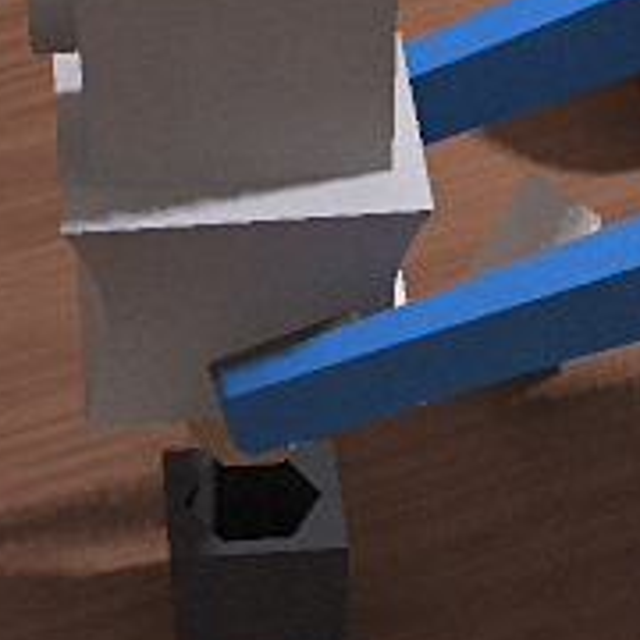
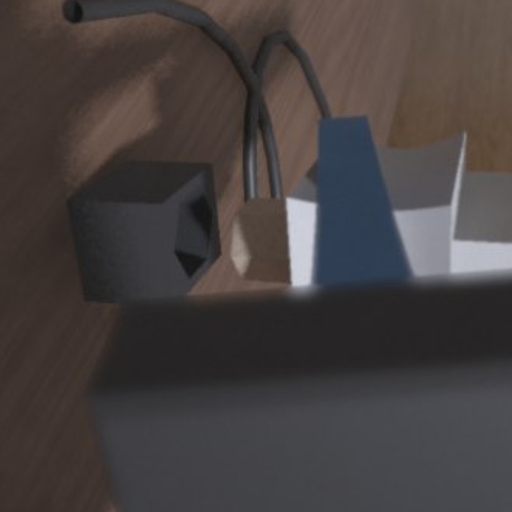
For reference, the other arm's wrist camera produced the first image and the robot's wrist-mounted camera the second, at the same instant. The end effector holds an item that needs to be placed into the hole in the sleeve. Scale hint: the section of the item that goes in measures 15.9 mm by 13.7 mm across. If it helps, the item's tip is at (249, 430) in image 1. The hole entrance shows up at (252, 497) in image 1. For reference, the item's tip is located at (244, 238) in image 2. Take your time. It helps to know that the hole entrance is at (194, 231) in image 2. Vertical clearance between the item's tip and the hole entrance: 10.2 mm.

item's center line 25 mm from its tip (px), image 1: (242, 255)
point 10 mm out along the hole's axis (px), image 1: (250, 435)
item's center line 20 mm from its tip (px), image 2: (345, 244)
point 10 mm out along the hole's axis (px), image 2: (242, 234)
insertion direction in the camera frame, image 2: [-0.97, -0.03, 0.23]
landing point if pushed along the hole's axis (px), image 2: (195, 235)
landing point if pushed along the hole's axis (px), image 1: (251, 493)
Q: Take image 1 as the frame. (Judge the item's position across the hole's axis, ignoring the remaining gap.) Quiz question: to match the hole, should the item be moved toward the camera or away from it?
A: Toward it
